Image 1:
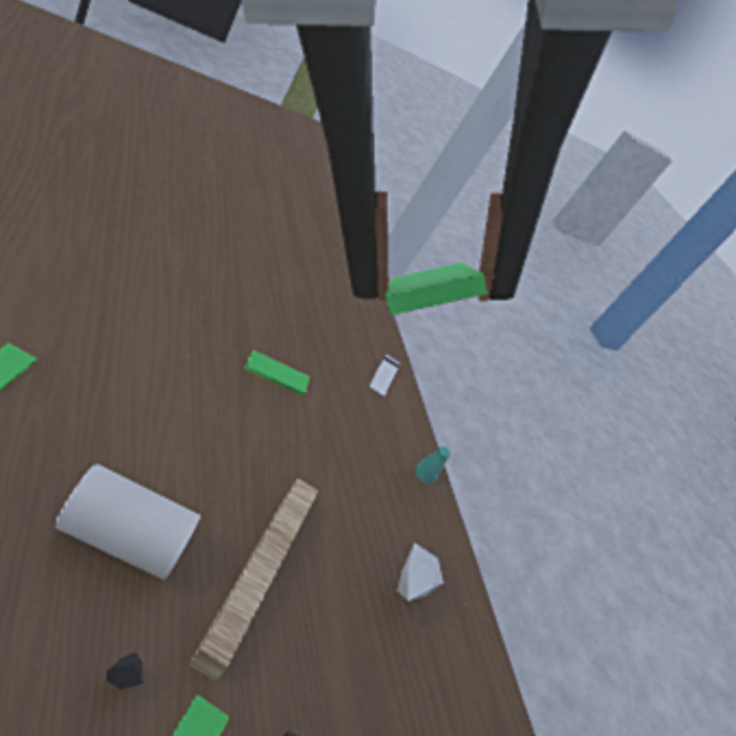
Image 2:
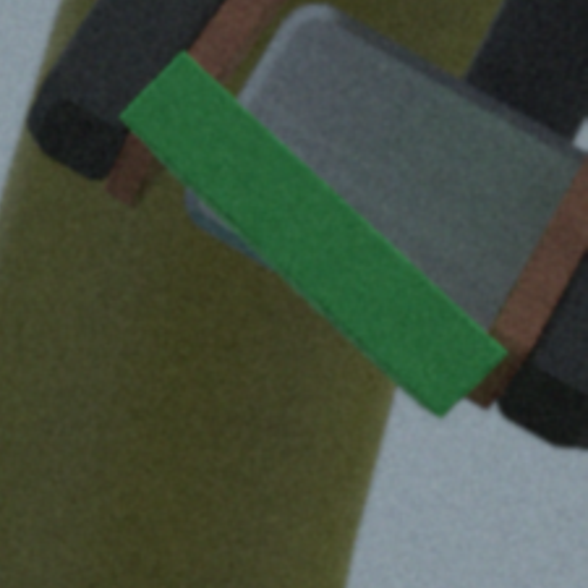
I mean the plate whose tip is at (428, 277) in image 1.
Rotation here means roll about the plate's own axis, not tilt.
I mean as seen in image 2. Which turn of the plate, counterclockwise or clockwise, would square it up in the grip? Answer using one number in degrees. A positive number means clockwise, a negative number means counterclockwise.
-14
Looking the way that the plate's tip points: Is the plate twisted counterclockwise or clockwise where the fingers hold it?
Counterclockwise
